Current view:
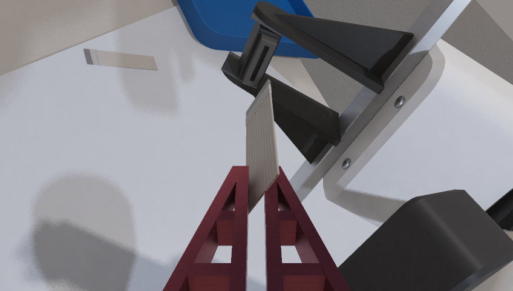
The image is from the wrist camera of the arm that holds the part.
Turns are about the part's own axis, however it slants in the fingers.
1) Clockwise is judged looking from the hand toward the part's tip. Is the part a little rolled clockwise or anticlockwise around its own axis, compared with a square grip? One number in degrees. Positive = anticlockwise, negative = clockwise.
-31
